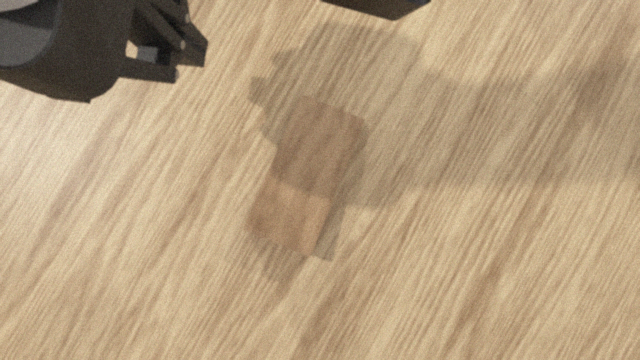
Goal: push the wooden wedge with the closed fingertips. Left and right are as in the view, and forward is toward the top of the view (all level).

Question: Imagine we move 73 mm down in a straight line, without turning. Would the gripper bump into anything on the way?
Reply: Yes.
